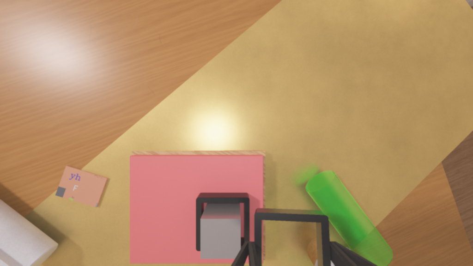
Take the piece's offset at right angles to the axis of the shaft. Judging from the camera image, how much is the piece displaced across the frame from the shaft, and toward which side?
39.1 mm toward the right

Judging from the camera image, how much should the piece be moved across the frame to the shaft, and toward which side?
39.1 mm toward the left

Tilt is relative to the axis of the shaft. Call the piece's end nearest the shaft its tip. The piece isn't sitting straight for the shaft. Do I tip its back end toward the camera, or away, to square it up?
Away

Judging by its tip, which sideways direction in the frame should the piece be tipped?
Left

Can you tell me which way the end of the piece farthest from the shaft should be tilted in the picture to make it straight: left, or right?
Right
